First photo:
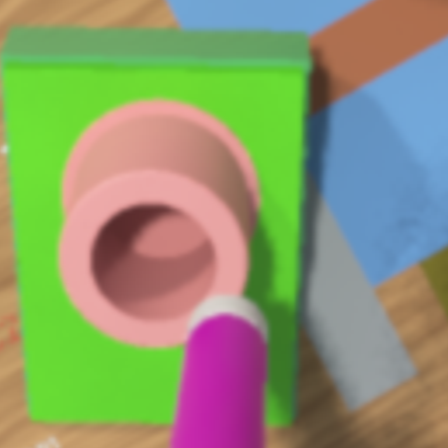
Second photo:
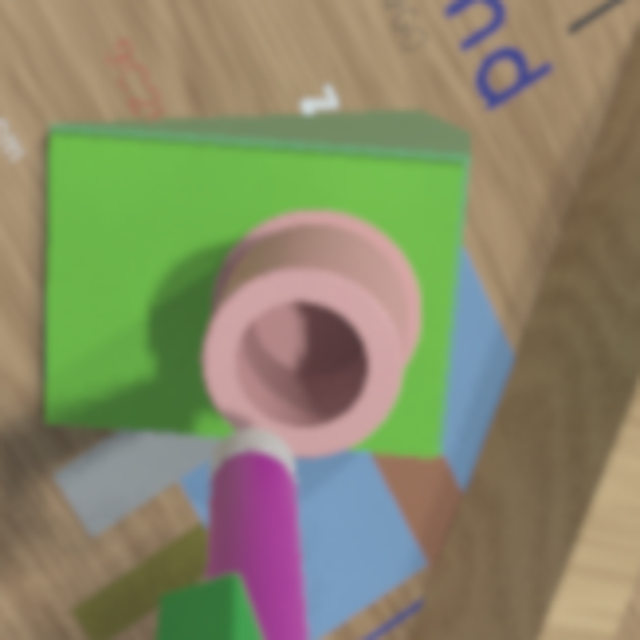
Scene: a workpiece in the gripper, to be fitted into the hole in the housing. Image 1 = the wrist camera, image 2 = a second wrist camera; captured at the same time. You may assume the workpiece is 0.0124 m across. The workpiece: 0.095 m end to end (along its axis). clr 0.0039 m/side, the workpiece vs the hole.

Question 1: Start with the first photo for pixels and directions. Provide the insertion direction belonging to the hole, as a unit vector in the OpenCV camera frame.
[0.00, -0.60, 0.80]

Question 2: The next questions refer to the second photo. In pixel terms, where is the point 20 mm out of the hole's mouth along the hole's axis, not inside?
(289, 411)

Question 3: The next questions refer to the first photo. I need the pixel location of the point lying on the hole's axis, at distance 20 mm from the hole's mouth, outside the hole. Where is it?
(146, 320)

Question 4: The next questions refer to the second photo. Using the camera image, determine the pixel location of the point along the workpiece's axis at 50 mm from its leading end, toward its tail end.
(256, 614)

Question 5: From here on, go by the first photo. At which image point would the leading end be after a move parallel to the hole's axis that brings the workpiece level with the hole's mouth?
(228, 297)

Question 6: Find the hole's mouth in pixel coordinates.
(153, 263)

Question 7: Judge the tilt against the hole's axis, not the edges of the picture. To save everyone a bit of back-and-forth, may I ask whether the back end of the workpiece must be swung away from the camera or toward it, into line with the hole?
Away

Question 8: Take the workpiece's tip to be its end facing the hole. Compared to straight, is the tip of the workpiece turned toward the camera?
No

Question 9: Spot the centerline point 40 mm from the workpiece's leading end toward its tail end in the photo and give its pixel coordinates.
(218, 433)

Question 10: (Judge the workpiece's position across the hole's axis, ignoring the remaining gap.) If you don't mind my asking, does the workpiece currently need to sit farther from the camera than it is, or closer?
closer

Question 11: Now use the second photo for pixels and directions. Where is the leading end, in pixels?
(252, 465)

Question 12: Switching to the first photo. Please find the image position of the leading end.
(227, 330)

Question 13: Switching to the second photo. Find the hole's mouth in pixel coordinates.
(301, 365)

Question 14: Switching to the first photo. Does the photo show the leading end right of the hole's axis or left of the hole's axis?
right

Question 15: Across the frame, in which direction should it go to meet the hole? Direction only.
left

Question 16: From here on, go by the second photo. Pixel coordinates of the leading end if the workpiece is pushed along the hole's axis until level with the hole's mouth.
(260, 436)

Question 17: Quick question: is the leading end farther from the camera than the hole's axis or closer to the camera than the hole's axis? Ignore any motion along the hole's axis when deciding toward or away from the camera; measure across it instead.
farther
